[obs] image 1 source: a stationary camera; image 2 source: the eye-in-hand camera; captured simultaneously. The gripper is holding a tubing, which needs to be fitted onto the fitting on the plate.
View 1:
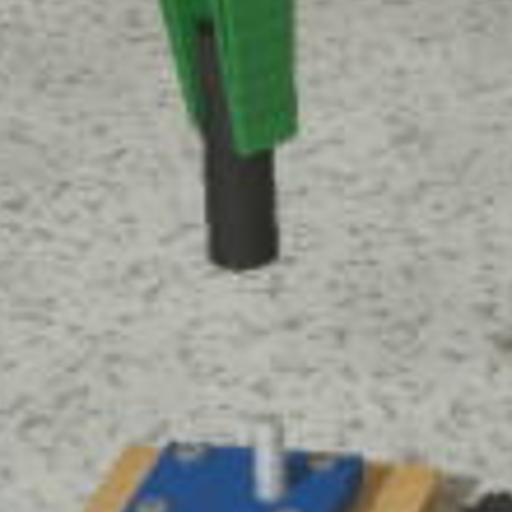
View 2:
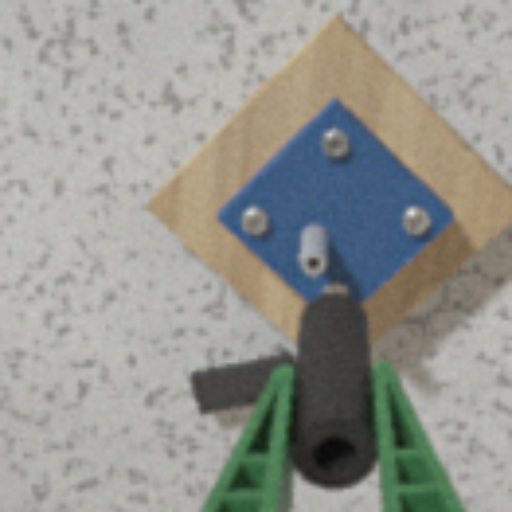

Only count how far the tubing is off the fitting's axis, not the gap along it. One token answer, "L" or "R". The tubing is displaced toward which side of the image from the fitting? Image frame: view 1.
L

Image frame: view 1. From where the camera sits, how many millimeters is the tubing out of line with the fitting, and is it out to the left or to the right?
2.5 mm, to the left

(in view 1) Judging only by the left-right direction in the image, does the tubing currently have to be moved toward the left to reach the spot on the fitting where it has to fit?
No

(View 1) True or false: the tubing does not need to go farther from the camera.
True
